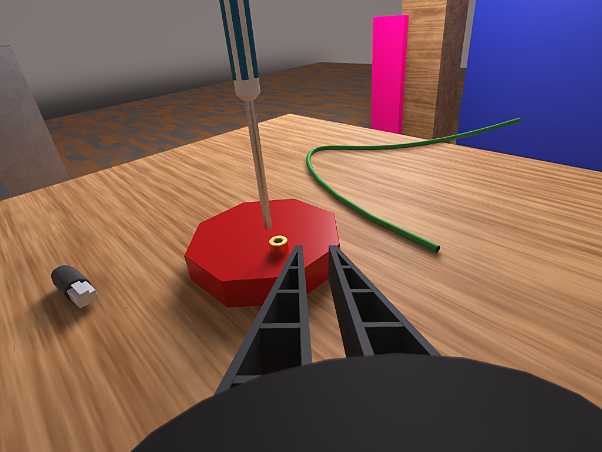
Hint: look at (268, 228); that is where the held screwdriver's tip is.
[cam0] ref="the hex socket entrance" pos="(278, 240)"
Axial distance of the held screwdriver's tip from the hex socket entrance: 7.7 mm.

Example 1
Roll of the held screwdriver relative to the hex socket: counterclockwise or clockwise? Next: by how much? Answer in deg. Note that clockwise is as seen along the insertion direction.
Can't tell exactly from this view: somewhere between 24 degrees clockwise and 27 degrees counterclockwise. I'd look again from closer, or from another side.

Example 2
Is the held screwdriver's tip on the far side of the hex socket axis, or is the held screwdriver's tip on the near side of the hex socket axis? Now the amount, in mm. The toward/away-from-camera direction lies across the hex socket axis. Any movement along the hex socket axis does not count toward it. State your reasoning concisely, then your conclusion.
Tip at (268, 228), hex socket at (278, 240)
Gap along the axis ≈ 7.7 mm
Pushed straight in, it lands at (270, 239)
Its miss has a component of 2.5 px to the far side
Scale that way ≈ 0.88 px/mm
Offset = 2.5 / 0.88 = 2.8 mm
Answer: 2.8 mm to the far side

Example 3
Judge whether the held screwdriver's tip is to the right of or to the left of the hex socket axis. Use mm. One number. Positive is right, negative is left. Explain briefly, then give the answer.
Tip at (268, 228), hex socket at (278, 240)
Gap along the axis ≈ 7.7 mm
Pushed straight in, it lands at (270, 239)
Its miss has a component of 7.7 px left
Scale that way ≈ 1.66 px/mm
Offset = 7.7 / 1.66 = 4.6 mm
Answer: -4.6

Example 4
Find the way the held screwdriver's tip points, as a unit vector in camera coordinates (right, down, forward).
[0.08, 0.85, 0.52]

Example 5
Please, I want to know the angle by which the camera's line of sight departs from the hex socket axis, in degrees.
58

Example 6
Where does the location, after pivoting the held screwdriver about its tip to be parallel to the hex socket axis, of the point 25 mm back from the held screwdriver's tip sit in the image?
(262, 190)
